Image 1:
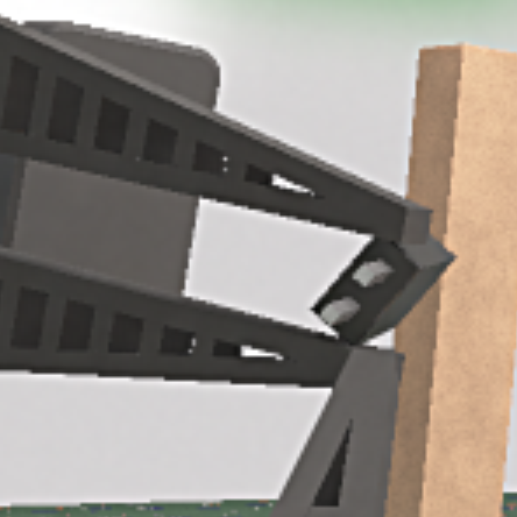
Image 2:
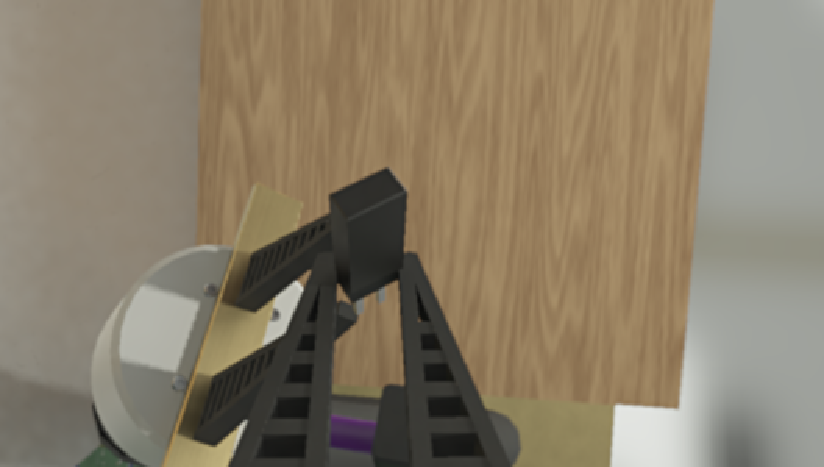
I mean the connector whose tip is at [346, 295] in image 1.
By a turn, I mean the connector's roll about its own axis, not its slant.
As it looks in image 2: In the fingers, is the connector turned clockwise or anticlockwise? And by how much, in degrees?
30 degrees anticlockwise
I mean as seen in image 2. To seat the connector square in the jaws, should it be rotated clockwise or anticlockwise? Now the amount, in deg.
30 degrees clockwise
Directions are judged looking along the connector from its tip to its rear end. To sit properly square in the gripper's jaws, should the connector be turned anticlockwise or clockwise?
Anticlockwise
